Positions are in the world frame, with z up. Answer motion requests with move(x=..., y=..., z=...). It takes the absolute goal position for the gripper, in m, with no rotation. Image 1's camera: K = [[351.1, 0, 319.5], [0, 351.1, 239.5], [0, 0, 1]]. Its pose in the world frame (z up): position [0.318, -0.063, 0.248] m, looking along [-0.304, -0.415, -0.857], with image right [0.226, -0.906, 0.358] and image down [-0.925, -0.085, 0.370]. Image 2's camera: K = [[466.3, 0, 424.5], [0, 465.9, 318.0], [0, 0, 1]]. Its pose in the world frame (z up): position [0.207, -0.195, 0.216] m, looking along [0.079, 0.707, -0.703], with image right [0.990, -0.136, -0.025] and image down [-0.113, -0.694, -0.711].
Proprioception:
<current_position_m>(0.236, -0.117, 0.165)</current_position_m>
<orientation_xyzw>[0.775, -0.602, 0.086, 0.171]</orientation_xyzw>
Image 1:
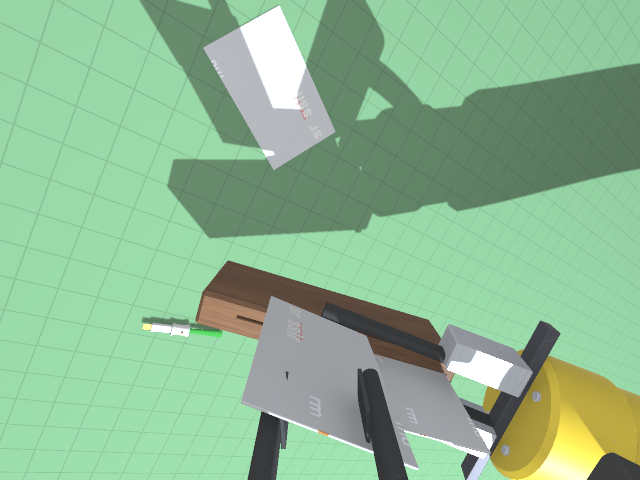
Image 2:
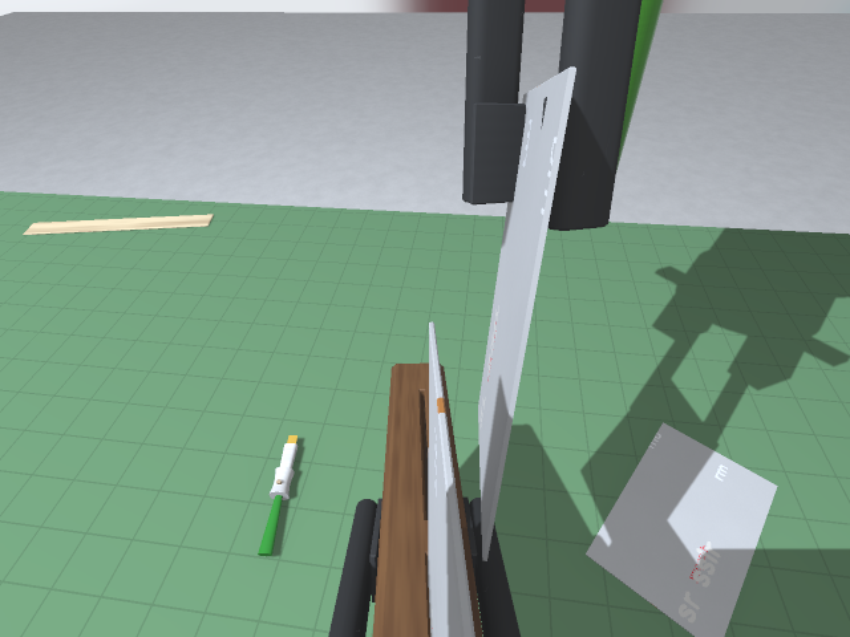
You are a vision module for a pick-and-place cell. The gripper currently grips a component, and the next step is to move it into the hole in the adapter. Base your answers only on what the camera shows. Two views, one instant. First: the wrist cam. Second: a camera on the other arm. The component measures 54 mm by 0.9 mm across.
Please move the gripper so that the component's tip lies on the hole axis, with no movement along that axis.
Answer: move(x=0.224, y=-0.103, z=0.160)
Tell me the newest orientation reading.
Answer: [0.775, -0.602, 0.086, 0.171]
